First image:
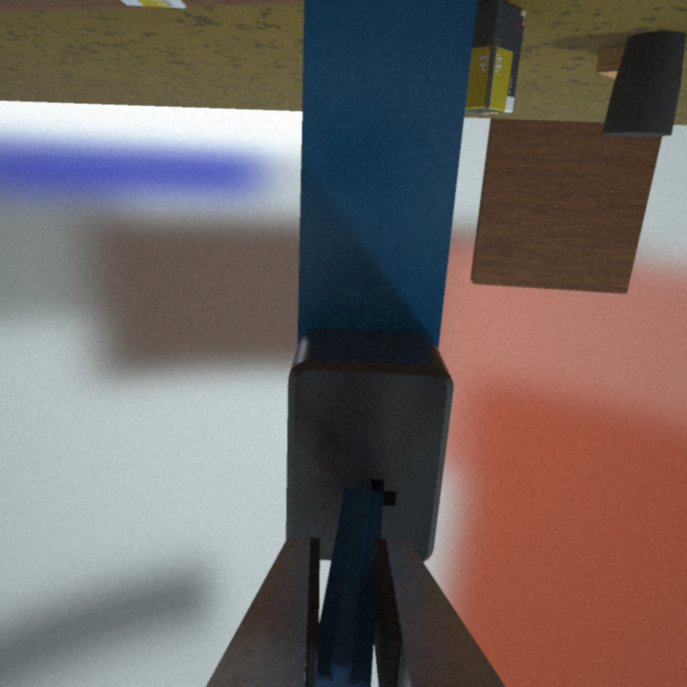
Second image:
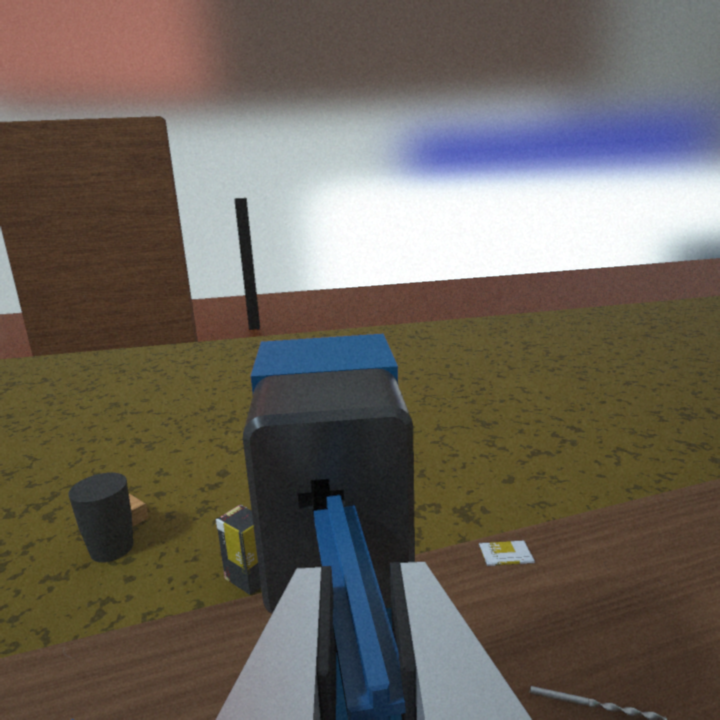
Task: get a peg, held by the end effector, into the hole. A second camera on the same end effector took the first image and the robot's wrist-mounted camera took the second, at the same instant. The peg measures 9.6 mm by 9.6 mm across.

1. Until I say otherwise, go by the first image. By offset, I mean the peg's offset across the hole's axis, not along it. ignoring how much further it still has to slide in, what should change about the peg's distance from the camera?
make it farther

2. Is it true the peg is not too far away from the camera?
Yes

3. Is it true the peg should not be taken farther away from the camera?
No

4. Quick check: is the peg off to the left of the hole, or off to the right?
It's off to the left.

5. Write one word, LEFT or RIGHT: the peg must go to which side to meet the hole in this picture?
RIGHT

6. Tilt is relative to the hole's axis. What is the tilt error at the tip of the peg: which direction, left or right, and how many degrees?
Right, 5°

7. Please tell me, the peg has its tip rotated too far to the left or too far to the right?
Too far to the right.

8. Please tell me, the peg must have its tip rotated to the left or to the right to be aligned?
To the left.
